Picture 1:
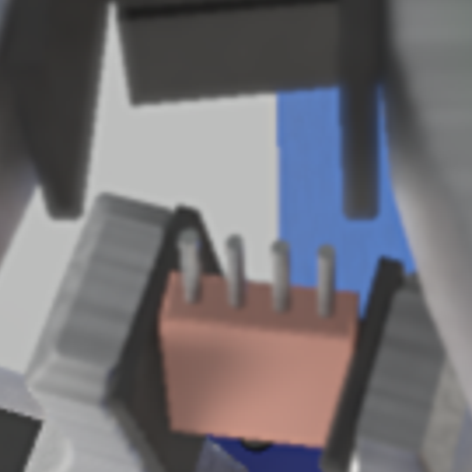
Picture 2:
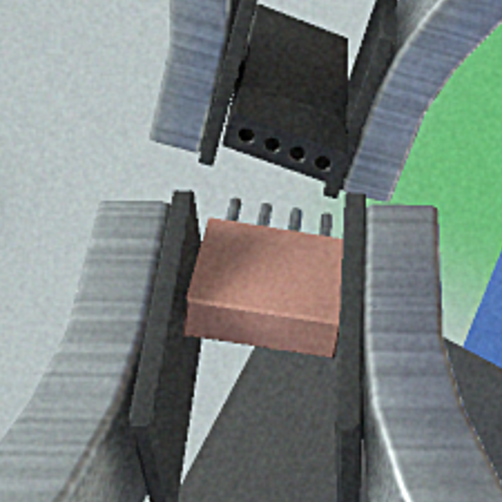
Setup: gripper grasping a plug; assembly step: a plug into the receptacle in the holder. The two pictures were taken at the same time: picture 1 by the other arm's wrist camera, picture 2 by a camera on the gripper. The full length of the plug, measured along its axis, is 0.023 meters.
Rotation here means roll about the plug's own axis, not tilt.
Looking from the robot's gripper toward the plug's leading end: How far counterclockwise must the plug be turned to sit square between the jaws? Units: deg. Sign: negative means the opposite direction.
+10
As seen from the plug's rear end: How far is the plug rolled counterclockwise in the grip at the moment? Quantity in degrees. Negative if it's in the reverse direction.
-10
